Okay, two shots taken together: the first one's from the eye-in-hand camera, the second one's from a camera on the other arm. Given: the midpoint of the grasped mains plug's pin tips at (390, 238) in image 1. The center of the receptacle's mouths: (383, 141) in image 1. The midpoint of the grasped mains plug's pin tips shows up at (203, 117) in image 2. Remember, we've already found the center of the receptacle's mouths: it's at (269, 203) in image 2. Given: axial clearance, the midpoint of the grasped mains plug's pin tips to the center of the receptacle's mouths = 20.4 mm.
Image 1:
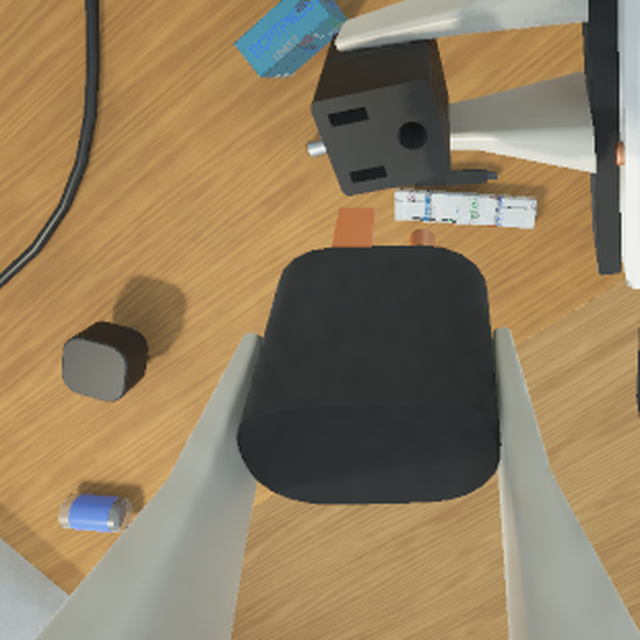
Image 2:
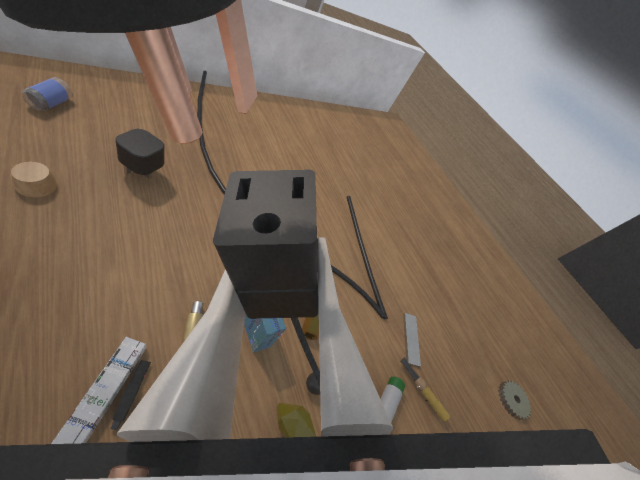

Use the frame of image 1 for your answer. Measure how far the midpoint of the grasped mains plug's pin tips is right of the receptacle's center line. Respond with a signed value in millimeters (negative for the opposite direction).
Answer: 3.1

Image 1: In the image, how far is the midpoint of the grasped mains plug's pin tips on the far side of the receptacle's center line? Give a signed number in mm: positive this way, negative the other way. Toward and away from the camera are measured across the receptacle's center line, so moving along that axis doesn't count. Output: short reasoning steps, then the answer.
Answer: Image 1: leading end at (390, 238), receptacle at (383, 141)
Image 2: leading end at (203, 117), receptacle at (269, 203)
Let g be the gap along the axis, d the offset away from image 1's camera, and s the offset to the right in image 1
s ≈ 3.1 mm
In image 1 it looks 16.6 mm out along the axis: 0.48 g + 0.88 d - 0.02 s = 16.6
In image 2 it looks 16.0 mm out along the axis: 0.73 g + 0.37 d - 0.57 s = 16.0
Solving: g = 20.4 mm, d = 7.8 mm
Answer: 7.8

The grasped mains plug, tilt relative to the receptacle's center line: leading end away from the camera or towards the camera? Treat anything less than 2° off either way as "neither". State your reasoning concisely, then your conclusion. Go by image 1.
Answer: Leading end at (390, 238)
30 mm back along its center line: (379, 361)
If it were straight, that would be at (379, 361)
The difference has a component of 0.0 px away from the camera
At about 4.47 px/mm, that's 0.0 / 4.47 = 0.0 mm
Its back end leans asin(0.0 / 30) = 0° that way
Answer: neither

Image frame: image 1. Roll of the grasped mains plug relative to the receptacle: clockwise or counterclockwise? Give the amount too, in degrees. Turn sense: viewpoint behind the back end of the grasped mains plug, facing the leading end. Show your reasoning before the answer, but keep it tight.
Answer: Across its leading end, its midline runs from (345, 239) to (435, 237)
Matched to the receptacle, that would run from (347, 246) to (434, 230)
So it's rolled about 11° clockwise
Answer: clockwise, 11°
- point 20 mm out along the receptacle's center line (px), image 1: (376, 199)
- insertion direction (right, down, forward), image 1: [-0.02, -0.71, 0.70]
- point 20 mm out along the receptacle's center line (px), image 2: (252, 118)
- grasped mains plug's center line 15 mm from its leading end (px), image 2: (167, 9)
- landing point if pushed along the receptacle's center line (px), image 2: (231, 204)
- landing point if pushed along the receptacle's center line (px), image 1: (395, 178)
